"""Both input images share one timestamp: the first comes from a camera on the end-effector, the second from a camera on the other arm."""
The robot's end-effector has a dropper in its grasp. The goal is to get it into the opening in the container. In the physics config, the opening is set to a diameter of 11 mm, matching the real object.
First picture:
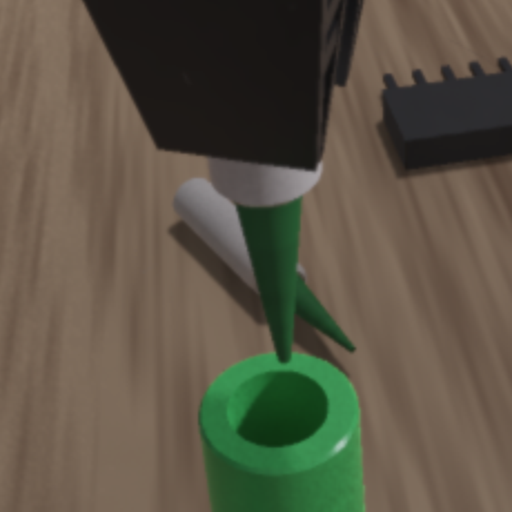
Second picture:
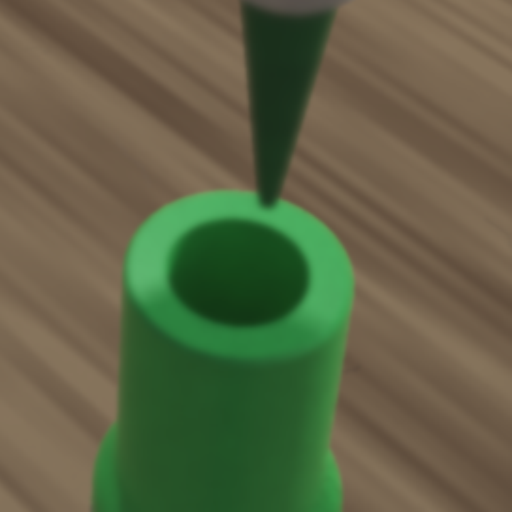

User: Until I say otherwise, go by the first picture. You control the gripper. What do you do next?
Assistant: It's lined up and straight, so push it straight in.
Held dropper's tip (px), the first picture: (284, 359)
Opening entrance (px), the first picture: (277, 407)
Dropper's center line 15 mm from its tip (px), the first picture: (272, 244)
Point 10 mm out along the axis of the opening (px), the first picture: (270, 337)
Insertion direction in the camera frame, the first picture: [0.08, 0.88, 0.47]
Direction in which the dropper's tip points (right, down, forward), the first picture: [0.09, 0.88, 0.47]
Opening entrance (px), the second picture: (237, 271)
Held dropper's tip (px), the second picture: (267, 202)
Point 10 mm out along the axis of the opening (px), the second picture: (246, 181)
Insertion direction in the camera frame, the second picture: [0.06, 0.73, 0.68]
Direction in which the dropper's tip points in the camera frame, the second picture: [0.07, 0.73, 0.68]
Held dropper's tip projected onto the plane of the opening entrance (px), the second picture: (259, 272)
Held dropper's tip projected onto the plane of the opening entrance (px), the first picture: (289, 414)

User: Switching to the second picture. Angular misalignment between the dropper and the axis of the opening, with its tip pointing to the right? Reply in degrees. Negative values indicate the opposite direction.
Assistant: 0
